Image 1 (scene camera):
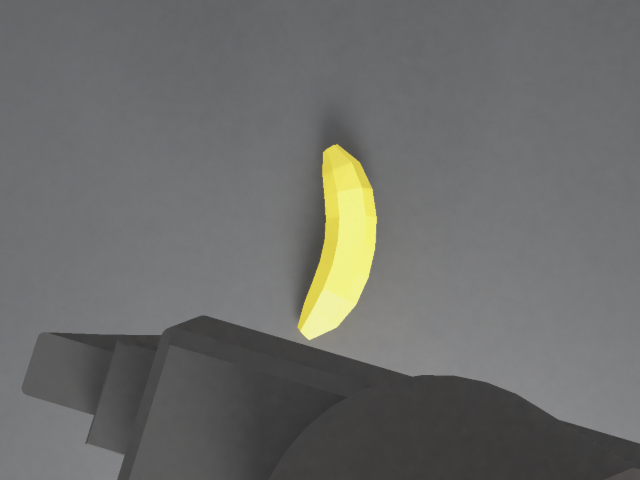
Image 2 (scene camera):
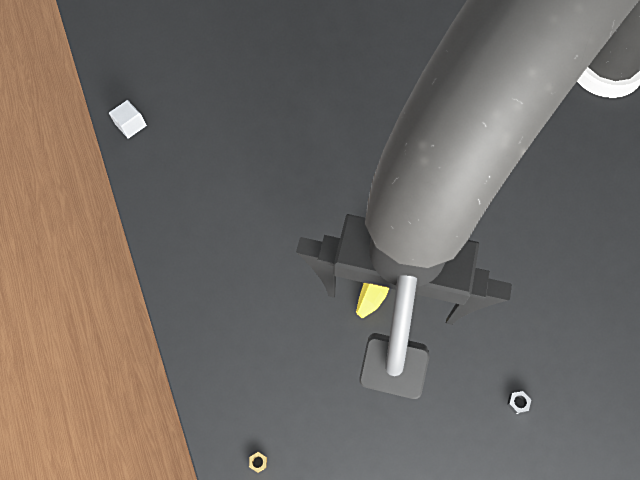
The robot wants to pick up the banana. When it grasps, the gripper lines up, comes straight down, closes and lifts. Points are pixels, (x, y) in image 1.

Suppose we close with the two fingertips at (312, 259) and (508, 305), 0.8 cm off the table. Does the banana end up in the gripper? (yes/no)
yes

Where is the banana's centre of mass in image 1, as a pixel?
(342, 243)
